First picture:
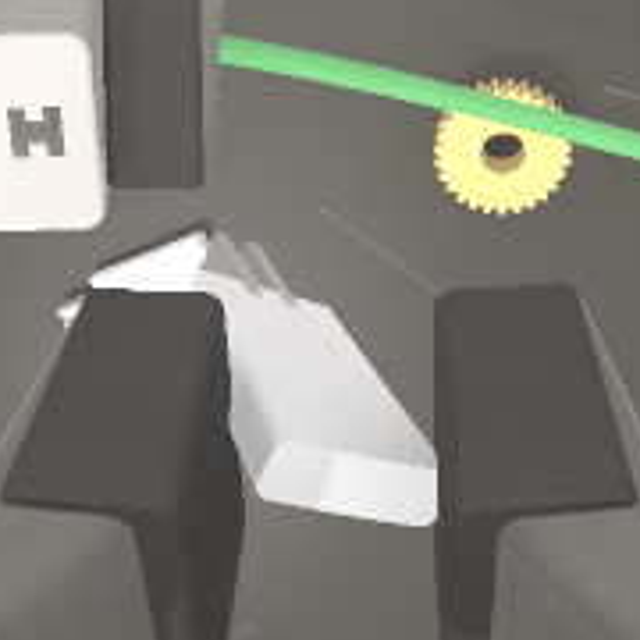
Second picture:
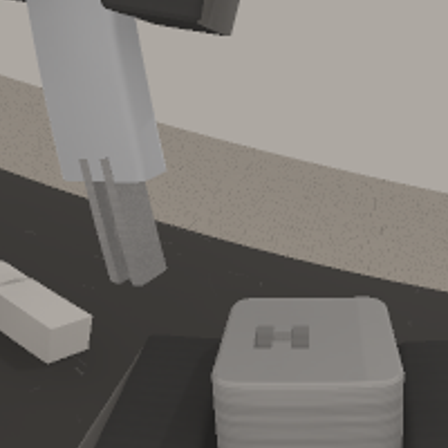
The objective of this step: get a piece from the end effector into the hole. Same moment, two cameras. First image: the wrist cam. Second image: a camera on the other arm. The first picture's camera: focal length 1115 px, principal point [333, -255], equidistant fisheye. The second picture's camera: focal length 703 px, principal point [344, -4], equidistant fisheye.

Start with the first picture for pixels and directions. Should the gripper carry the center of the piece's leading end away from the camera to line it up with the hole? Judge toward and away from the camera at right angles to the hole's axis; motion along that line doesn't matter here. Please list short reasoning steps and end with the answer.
The first picture: tip at [227, 259], hole at [36, 132]
The second picture: tip at [139, 276], hole at [282, 336]
Let g be the gap along the axis, d the offset away from the first picture's camera, and s the offset to the right in the first picture
s ≈ 22.0 mm
In the first picture it looks 6.3 mm out along the axis: 0.38 g + 0.9 d - 0.22 s = 6.3
In the second picture it looks 7.9 mm out along the axis: 0.91 g + 0.41 d + 0.1 s = 7.9
Solving: g = 0.8 mm, d = 12.0 mm
Final answer: no

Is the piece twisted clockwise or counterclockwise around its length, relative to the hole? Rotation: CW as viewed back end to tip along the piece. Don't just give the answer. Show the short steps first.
Across its tip, its midline runs from [218, 279] to [237, 237]
Matched to the hole, that would run from [229, 280] to [225, 236]
So it's rolled about 27° clockwise
Final answer: clockwise

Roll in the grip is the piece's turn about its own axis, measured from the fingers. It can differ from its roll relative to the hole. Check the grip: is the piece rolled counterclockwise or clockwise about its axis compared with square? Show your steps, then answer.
Across its tip, its midline runs from [218, 279] to [237, 237]
Square in the fingers, that would run from [229, 280] to [226, 236]
So it's rolled about 26° clockwise
Final answer: clockwise

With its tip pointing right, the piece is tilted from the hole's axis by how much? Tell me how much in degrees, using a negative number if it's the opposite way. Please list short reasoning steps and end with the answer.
Tip at [227, 259]
30 mm back along its center line: [299, 387]
If it were straight, that would be at [242, 413]
The difference has a component of 53.9 px right
At about 11.69 px/mm, that's 53.9 / 11.69 = 4.6 mm
Its back end leans asin(4.6 / 30) = 9° that way, so its tip points left
Final answer: -9

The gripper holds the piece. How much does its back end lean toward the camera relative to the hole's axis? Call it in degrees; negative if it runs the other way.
6

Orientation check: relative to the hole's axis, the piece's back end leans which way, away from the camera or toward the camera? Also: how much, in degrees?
toward, 6°
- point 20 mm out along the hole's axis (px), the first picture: [8, 210]
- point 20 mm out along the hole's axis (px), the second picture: [276, 157]
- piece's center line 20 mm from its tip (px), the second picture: [102, 130]
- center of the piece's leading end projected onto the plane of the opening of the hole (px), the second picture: [139, 282]
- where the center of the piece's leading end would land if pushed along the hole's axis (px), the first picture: [227, 255]
